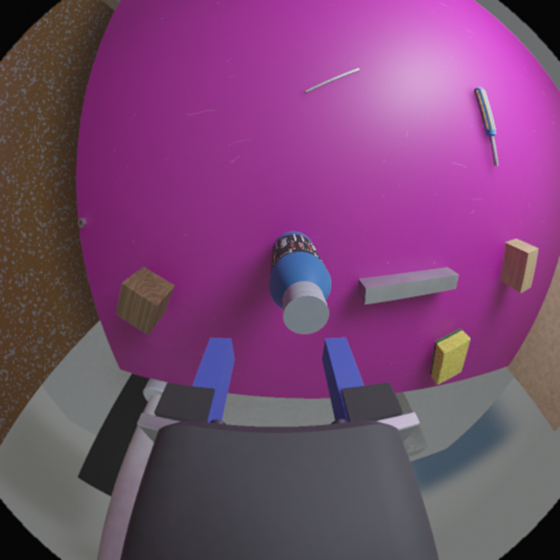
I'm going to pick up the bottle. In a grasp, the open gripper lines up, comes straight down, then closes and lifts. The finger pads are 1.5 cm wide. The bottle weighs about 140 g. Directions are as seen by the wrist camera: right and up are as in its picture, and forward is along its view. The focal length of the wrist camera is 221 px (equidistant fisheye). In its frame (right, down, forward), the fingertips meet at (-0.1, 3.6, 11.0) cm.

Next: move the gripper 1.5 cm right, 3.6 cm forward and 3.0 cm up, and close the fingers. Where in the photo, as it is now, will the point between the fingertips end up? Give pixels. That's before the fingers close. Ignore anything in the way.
(300, 288)

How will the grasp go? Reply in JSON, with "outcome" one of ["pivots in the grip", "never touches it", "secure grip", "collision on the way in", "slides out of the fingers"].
{"outcome": "secure grip"}

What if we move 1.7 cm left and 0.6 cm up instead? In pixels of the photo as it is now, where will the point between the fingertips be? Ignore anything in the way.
(244, 338)

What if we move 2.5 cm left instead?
(230, 348)
